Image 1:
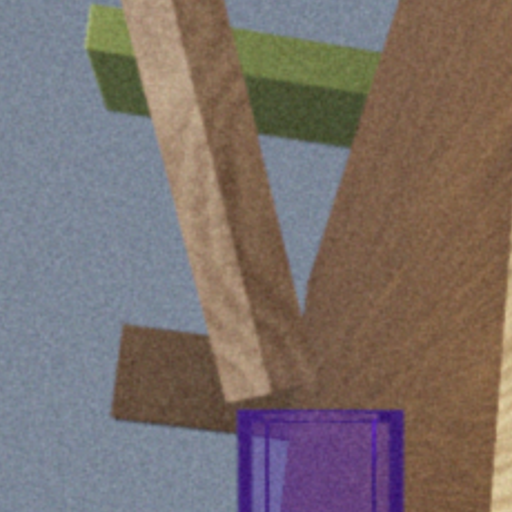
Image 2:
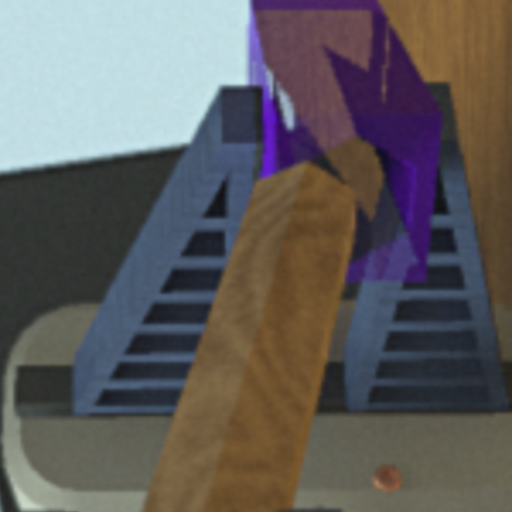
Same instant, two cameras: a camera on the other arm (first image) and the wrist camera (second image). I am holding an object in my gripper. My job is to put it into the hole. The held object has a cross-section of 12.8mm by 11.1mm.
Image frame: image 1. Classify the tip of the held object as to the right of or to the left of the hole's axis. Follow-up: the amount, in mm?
left, 5.8 mm
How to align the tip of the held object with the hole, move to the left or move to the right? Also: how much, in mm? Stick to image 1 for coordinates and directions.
right, 5.8 mm
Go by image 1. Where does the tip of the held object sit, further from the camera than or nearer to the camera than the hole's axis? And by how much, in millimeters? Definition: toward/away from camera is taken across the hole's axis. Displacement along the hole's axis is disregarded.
further, 0.5 mm
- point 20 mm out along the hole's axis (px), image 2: [379, 280]
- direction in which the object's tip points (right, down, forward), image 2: [0.25, -0.65, 0.72]
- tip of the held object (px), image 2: [304, 211]
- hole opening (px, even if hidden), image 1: [320, 416]
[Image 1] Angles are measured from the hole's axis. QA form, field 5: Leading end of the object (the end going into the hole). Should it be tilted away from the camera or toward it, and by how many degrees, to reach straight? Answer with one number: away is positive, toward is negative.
-10°
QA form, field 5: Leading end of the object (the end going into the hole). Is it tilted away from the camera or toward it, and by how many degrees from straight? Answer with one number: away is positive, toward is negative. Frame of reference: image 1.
10°
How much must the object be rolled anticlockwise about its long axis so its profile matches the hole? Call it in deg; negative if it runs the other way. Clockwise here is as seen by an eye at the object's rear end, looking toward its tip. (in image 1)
0
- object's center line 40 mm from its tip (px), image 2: [232, 465]
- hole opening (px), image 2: [353, 201]
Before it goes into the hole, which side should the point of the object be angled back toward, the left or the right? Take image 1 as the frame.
It should be angled back toward the left.
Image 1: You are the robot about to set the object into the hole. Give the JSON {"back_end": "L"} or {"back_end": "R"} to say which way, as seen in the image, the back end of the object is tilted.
{"back_end": "L"}
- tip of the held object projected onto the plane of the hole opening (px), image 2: [301, 199]
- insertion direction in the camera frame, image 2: [0.01, -0.51, 0.86]
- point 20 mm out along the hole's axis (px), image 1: [320, 253]
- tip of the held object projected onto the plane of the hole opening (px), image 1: [273, 417]
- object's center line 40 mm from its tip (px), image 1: [187, 51]
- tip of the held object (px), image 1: [273, 389]
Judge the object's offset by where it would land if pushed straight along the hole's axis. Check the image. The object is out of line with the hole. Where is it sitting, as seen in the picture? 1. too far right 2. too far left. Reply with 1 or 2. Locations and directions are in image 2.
2
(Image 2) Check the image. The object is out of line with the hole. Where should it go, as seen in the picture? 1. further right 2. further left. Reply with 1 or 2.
1
